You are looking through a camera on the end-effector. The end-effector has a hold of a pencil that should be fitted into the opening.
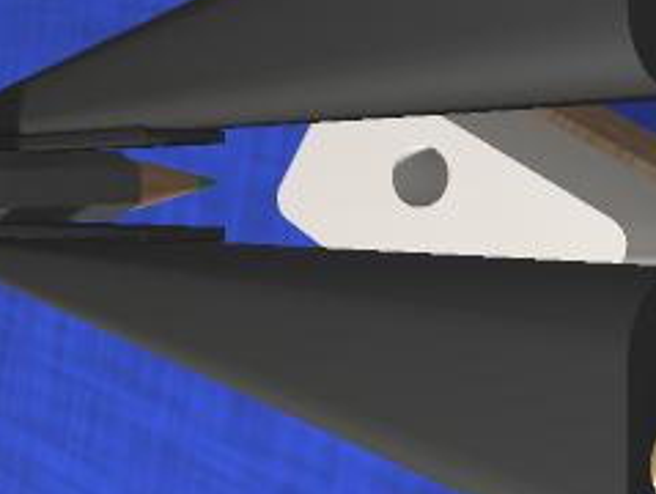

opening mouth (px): (419, 176)
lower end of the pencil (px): (213, 182)
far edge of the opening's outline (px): (392, 174)
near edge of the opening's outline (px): (448, 178)
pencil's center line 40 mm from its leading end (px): (38, 186)
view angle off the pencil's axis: 35°
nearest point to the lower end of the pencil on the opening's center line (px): (156, 158)
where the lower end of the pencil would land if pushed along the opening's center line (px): (478, 196)

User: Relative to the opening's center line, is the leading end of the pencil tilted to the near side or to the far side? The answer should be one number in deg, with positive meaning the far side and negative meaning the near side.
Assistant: 7

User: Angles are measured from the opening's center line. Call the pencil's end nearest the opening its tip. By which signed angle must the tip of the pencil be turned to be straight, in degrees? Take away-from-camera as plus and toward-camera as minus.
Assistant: -7°

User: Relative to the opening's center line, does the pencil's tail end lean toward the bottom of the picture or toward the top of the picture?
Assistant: down

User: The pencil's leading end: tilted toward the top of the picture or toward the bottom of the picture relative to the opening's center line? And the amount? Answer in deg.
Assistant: up, 3°

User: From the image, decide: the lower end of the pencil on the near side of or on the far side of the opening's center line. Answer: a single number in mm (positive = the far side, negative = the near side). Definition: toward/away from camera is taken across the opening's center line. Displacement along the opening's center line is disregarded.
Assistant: -12.7

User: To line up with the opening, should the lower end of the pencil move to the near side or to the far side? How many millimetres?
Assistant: far side, 12.7 mm
